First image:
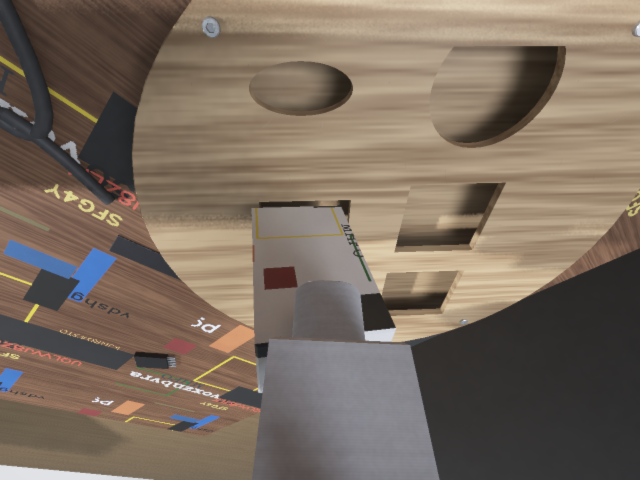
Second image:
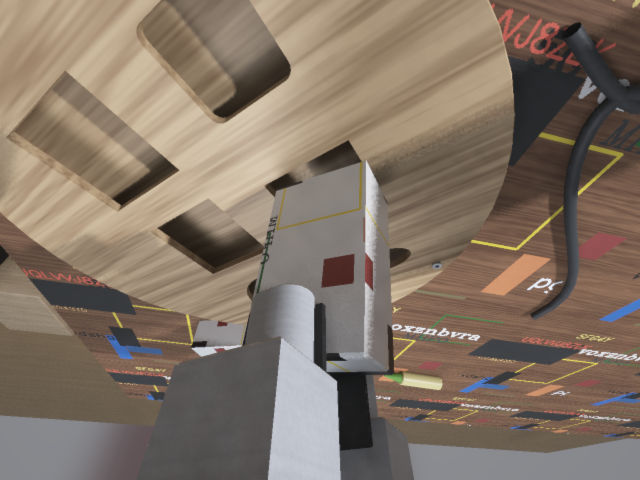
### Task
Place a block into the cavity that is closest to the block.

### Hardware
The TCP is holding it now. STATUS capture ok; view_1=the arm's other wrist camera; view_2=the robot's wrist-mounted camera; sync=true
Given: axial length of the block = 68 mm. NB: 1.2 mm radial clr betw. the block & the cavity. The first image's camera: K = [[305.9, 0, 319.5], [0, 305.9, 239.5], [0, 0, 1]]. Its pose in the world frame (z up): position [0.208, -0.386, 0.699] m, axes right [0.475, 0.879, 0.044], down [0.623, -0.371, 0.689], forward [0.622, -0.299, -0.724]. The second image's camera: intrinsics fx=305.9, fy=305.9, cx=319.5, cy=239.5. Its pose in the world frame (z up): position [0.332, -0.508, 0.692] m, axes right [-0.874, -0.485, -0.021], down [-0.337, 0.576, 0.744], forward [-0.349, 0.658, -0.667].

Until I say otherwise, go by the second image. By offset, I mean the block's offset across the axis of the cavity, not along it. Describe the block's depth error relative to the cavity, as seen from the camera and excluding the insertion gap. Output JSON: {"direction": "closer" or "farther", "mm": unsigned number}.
{"direction": "closer", "mm": 1}

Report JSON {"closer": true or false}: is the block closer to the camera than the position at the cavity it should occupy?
{"closer": true}

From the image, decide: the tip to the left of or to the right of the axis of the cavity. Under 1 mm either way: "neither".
Right

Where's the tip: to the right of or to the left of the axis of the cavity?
Right

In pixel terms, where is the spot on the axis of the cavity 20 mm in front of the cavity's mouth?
(320, 219)

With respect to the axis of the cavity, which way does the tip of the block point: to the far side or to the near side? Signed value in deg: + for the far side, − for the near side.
-9

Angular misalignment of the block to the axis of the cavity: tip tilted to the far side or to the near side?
Near side

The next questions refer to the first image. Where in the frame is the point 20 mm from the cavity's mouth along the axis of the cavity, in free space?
(306, 253)

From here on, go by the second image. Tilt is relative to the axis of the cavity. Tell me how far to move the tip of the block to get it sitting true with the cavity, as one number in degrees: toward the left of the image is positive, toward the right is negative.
4°

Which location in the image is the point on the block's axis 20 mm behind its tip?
(329, 233)

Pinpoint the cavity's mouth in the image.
(321, 187)

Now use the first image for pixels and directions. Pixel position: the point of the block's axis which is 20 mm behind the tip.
(302, 256)

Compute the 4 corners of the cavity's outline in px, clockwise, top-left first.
(258, 201), (350, 199), (346, 243), (265, 245)

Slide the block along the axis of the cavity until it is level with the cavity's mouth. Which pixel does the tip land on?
(296, 221)

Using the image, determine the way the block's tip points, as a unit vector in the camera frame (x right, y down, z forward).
[-0.18, -0.61, 0.77]

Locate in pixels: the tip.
(296, 229)

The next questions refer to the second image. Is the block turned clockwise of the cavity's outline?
Yes.

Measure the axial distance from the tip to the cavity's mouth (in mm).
6

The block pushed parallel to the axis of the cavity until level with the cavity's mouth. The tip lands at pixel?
(332, 186)

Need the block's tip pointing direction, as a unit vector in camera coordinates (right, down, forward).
[0.09, -0.84, 0.54]

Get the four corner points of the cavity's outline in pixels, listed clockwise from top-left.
(263, 185), (348, 139), (378, 189), (300, 224)

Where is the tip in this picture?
(332, 194)

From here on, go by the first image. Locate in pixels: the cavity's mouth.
(305, 224)
